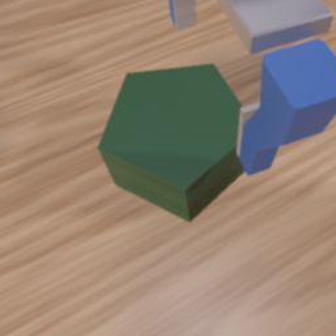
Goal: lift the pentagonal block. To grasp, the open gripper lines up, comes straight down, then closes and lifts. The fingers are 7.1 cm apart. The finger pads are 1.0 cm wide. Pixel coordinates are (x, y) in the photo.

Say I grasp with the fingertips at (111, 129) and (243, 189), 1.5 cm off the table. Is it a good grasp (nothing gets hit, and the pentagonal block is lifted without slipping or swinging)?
Yes.
